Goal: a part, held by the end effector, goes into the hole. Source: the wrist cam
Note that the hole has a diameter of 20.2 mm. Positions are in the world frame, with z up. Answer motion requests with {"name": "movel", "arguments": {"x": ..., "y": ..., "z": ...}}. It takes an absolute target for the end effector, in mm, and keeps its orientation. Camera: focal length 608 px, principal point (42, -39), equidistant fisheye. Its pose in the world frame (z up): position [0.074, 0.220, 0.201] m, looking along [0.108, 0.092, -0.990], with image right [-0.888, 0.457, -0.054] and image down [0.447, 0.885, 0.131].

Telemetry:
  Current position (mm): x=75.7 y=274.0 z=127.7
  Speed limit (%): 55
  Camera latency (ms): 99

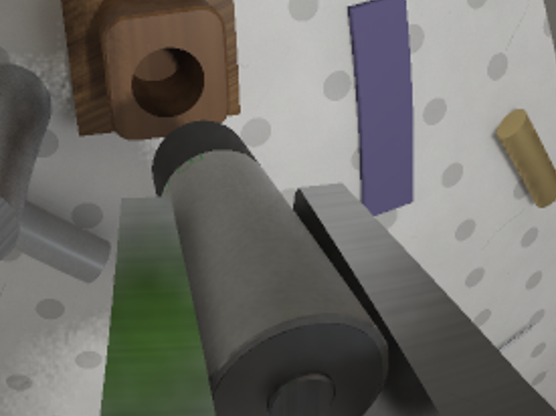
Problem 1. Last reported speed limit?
55%
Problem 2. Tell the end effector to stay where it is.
{"name": "movel", "arguments": {"x": 75.7, "y": 274.0, "z": 127.7}}
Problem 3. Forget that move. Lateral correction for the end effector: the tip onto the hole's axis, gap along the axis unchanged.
{"name": "movel", "arguments": {"x": 75.0, "y": 276.5, "z": 127.7}}
